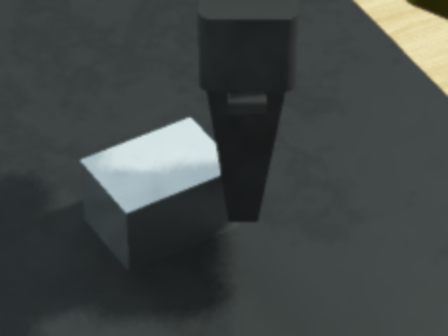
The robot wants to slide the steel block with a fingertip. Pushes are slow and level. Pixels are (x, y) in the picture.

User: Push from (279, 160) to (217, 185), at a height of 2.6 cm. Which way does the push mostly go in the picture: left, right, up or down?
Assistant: left

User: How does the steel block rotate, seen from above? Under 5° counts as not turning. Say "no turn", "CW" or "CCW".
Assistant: CW
